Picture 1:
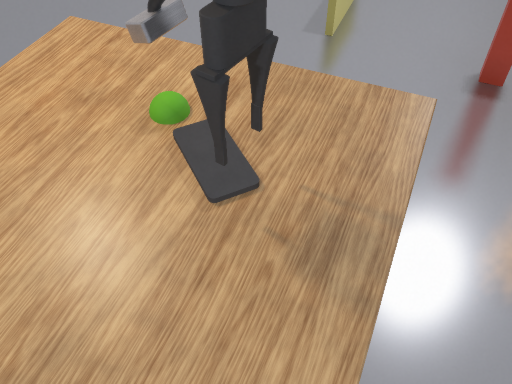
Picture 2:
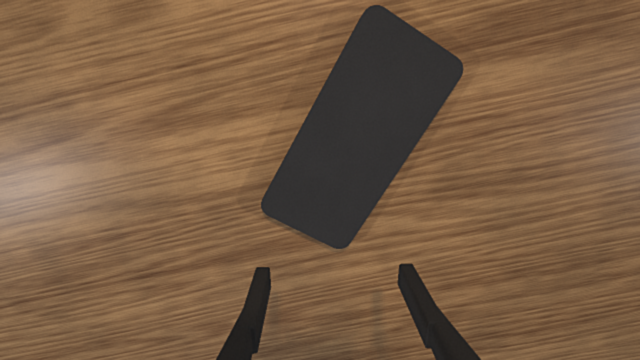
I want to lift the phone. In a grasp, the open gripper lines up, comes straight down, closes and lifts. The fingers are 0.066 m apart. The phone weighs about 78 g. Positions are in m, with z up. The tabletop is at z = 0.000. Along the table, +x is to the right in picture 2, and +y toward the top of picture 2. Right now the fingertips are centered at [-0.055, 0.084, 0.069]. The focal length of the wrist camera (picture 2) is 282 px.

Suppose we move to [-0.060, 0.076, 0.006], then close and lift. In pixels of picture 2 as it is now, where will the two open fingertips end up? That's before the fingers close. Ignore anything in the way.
[276, 232] and [365, 230]

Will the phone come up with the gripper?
No

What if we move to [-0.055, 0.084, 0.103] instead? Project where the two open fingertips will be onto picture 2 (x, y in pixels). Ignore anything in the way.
[259, 329] and [421, 325]

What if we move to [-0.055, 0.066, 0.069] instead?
[272, 305] and [395, 302]

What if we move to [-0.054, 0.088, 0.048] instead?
[277, 248] and [390, 245]
